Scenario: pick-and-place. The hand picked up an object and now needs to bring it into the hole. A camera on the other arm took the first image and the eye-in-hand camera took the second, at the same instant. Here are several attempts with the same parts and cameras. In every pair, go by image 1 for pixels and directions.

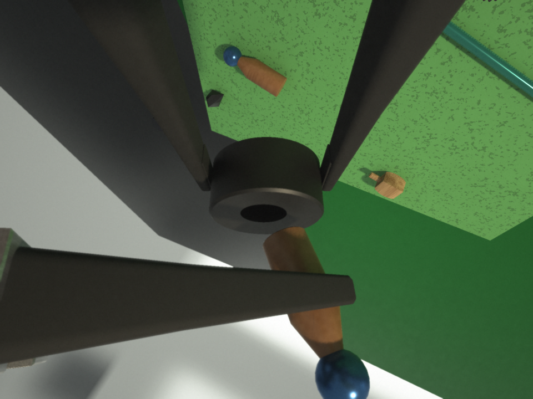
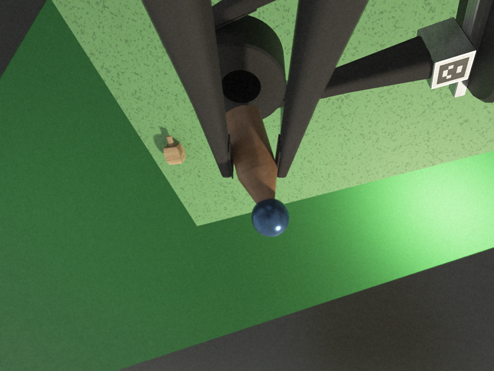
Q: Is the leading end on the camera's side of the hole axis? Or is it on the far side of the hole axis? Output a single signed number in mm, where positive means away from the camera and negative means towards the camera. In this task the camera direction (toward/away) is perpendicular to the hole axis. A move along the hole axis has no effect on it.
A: 4
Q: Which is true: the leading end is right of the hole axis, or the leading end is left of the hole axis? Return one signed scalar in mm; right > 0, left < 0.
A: 9
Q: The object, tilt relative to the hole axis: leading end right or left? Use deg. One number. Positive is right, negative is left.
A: -19.0
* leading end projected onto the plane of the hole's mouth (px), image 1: (283, 217)
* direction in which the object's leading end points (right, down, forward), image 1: [-0.32, -0.78, 0.54]

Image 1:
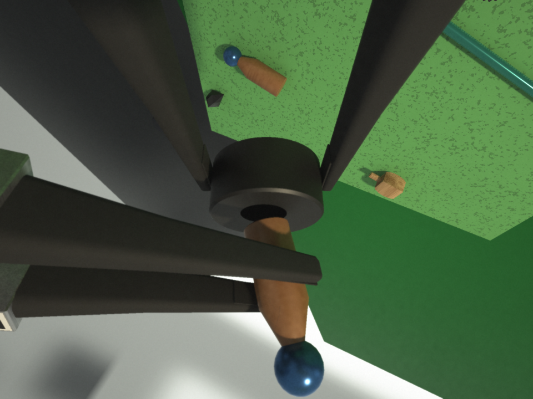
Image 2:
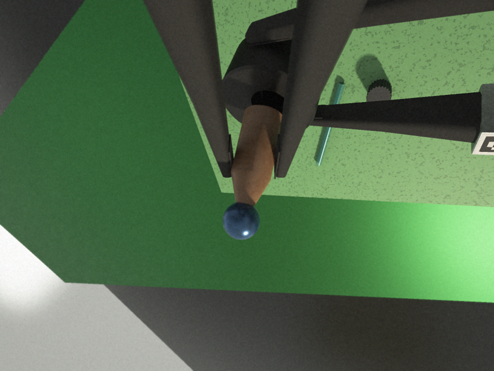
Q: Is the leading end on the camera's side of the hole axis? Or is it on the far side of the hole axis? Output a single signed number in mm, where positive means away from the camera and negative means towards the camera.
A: 2
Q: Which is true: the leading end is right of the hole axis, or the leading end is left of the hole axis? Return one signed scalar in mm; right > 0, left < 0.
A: 1
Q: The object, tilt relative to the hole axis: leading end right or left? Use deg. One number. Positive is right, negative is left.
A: -12.4
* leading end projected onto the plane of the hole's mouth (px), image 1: (265, 215)
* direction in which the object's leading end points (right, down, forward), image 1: [-0.22, -0.87, 0.44]

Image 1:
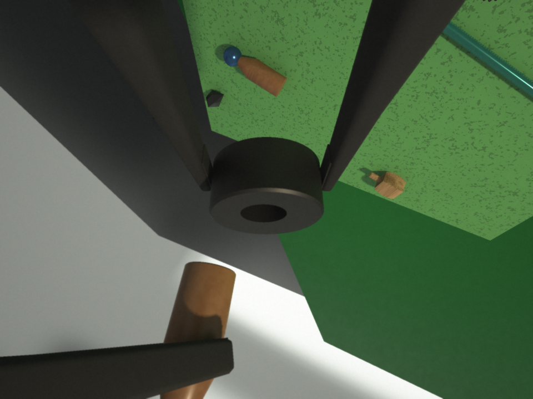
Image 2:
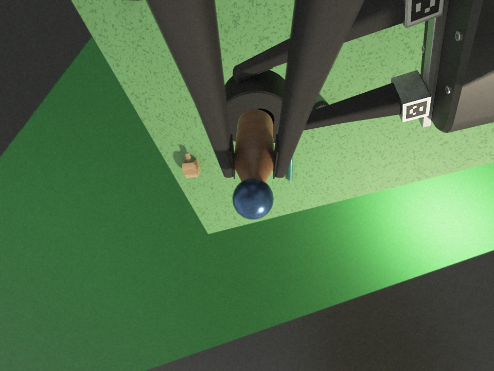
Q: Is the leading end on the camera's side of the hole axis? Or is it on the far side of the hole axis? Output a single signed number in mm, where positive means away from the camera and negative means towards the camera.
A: -3
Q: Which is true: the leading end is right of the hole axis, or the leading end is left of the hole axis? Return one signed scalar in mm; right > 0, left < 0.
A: -21
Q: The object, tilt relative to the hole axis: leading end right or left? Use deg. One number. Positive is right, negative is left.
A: 8.3
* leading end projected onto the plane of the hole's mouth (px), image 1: (216, 209)
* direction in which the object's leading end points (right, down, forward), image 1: [0.14, -0.87, 0.47]

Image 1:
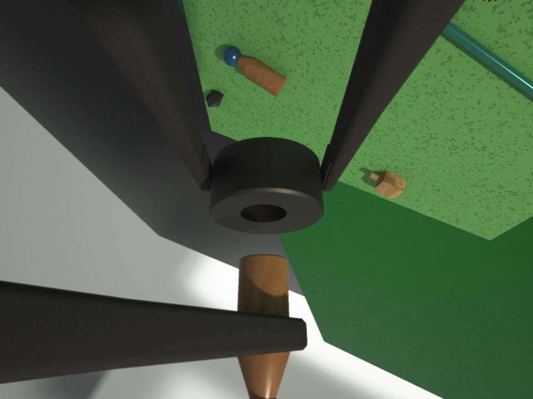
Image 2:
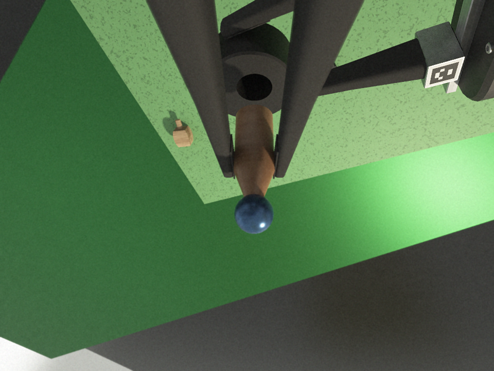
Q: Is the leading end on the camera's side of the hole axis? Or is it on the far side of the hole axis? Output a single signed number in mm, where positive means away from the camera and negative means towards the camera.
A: 0
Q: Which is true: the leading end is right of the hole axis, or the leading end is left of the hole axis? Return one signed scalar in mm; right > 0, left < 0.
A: 0
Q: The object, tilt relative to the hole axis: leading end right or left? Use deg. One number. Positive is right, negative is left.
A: 0.0
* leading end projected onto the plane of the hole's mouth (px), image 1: (263, 213)
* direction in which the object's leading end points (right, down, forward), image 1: [0.00, -0.90, 0.43]

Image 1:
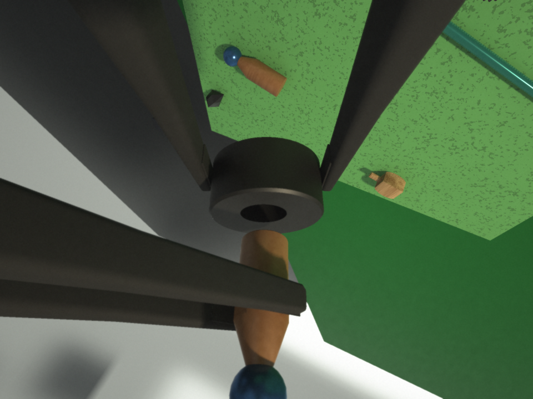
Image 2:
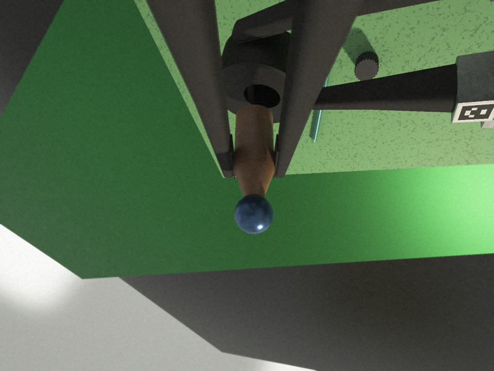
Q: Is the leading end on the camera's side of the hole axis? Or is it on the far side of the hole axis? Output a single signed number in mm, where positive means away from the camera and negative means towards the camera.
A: 2
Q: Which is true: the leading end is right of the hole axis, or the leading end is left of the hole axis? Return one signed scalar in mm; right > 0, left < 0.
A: 1
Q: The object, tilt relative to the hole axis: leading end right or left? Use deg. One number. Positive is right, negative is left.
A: 2.0
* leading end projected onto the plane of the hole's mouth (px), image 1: (264, 215)
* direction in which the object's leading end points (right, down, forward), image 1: [0.03, -0.77, 0.63]

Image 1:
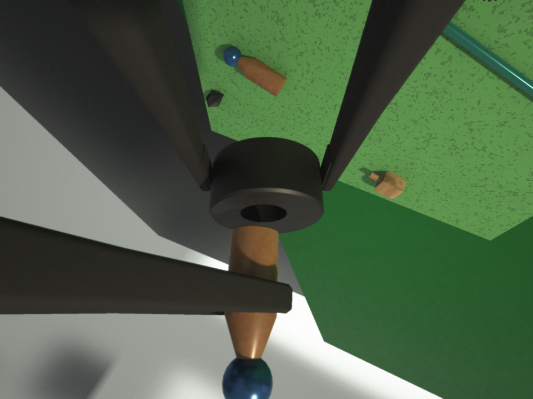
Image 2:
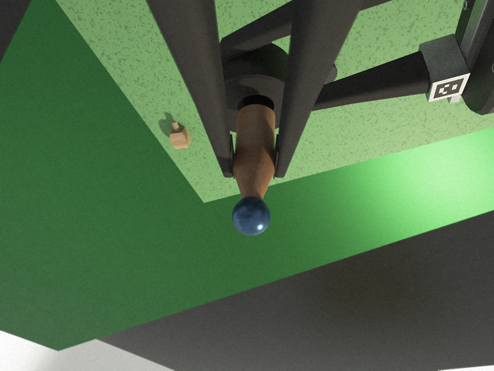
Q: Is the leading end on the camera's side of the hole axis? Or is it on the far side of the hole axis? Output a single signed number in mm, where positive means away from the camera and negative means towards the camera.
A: -1
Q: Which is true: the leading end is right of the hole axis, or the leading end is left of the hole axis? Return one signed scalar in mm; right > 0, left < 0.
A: -4
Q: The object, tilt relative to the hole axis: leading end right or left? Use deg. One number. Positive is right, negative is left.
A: 1.7
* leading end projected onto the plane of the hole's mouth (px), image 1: (255, 212)
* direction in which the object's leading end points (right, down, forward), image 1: [0.03, -0.93, 0.37]
